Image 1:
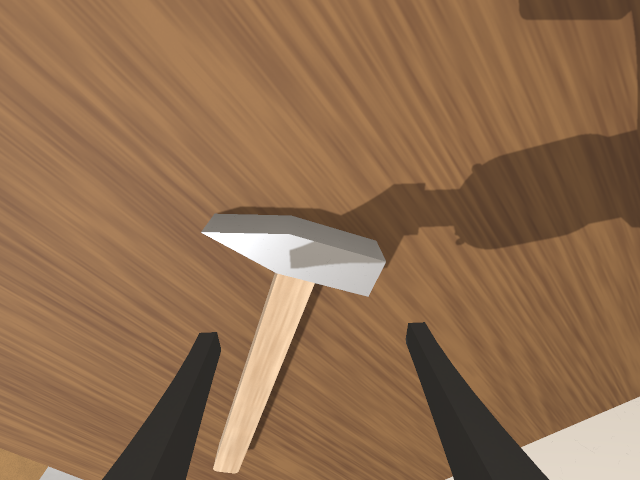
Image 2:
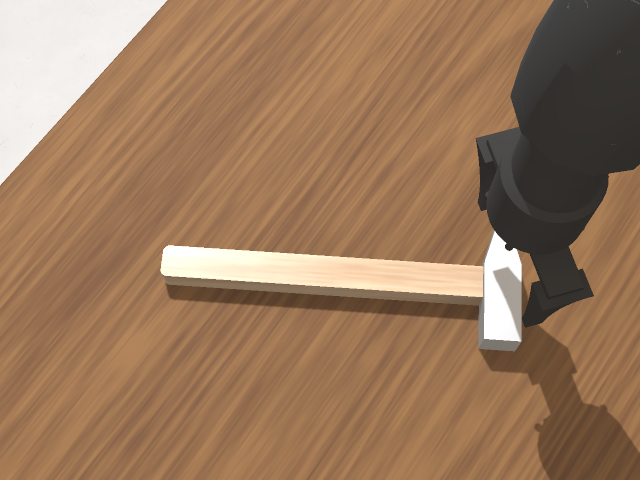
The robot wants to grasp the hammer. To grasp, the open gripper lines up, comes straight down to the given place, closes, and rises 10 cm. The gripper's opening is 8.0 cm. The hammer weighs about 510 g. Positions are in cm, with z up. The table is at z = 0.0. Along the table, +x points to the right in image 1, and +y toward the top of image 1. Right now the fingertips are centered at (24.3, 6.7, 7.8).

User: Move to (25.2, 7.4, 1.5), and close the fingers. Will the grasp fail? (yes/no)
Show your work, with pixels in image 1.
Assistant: Open fingertips: (258, 252) and (390, 246)
Their height above the table: 1.5 cm
Way in: a finger hits the hammer at (256, 261).
Answer: yes
